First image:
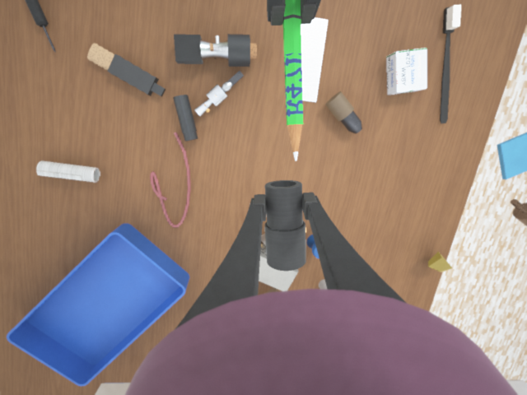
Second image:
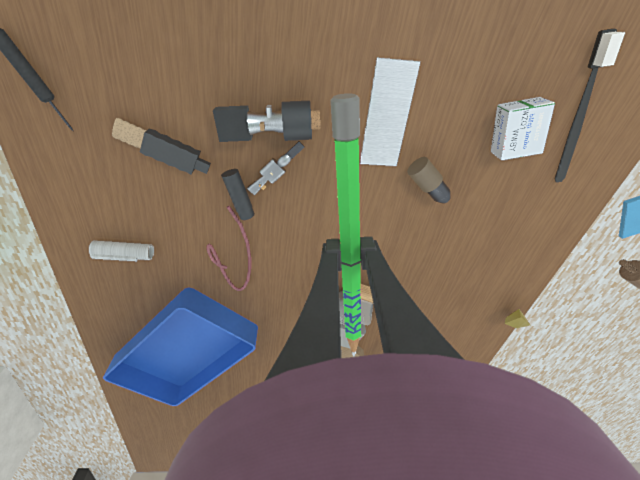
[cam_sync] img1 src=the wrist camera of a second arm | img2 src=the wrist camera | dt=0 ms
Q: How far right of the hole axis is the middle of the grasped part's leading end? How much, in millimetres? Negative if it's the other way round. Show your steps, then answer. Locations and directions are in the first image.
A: Leading end at (295, 160), hole at (283, 183)
Gap along the axis ≈ 12.2 mm
Pushed straight in, it lands at (296, 180)
Its miss has a component of 13.1 px right
Scale that way ≈ 1.69 px/mm
Offset = 13.1 / 1.69 = 7.8 mm
Answer: 7.8
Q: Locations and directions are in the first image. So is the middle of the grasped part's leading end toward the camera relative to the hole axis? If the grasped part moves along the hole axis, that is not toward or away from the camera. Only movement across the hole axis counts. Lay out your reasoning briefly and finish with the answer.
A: The first image: leading end at (295, 160), hole at (283, 183)
The second image: leading end at (353, 355), hole at (340, 376)
Let g be the gap along the axis, d the offset away from the first image's camera, and s the offset to the right in the first image
s ≈ 7.8 mm
In the first image it looks 13.5 mm out along the axis: 0.98 g + 0.22 d - 0.01 s = 13.5
In the second image it looks 11.3 mm out along the axis: 0.5 g + 0.86 d - 0.15 s = 11.3
Solving: g = 12.2 mm, d = 7.4 mm
Answer: no
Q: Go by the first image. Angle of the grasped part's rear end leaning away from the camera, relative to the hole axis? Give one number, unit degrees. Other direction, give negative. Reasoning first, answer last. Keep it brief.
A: If it were straight, the grasped part would be seen about 82° from end-on
It's seen about 85° from end-on
Its rear end leans 85 - 82 = 3° away from the camera, so its leading end points toward the camera
Answer: 3
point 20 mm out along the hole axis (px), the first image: (282, 149)
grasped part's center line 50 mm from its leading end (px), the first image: (293, 69)
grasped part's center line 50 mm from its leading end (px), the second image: (351, 296)
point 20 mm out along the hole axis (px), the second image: (339, 358)
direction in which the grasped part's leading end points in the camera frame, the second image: [0.08, 0.82, 0.57]
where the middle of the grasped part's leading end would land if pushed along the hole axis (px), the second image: (354, 366)
